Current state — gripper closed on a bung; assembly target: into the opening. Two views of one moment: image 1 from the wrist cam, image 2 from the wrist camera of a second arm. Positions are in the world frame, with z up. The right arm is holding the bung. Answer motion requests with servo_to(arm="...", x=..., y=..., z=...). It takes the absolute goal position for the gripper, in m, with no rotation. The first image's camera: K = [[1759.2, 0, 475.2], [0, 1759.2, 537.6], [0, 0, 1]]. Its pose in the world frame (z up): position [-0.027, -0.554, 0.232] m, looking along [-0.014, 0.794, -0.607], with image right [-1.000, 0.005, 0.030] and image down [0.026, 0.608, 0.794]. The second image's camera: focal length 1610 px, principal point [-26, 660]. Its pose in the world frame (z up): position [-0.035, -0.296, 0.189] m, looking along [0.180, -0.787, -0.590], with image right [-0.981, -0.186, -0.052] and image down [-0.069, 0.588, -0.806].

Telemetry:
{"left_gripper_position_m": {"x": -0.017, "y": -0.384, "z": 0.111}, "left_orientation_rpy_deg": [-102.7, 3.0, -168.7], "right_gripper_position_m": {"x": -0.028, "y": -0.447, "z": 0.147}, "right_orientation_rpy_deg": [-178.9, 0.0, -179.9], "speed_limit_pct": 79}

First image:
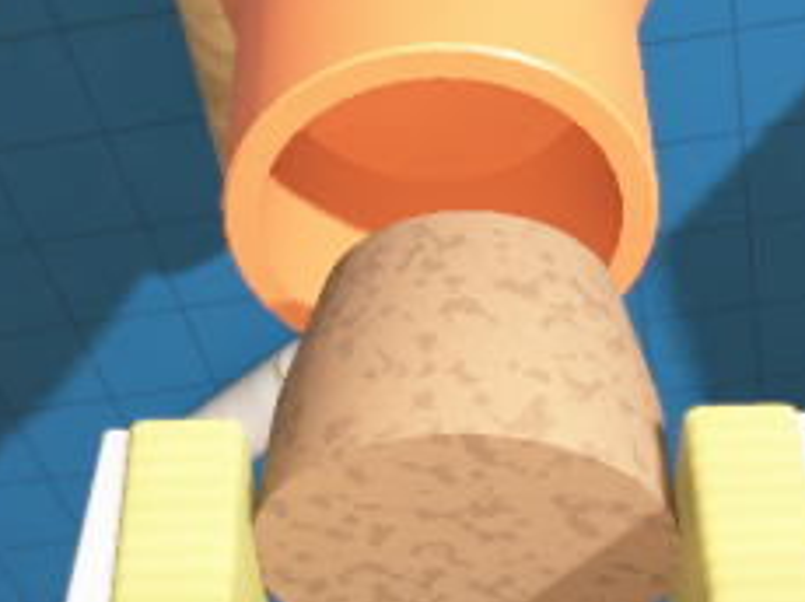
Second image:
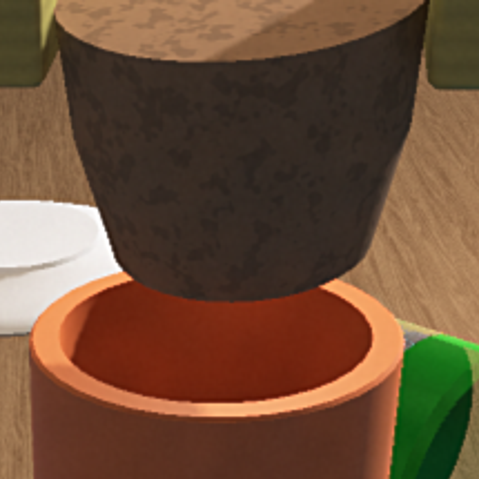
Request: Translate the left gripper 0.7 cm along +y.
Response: servo_to(arm="left", x=-0.017, y=-0.377, z=0.111)
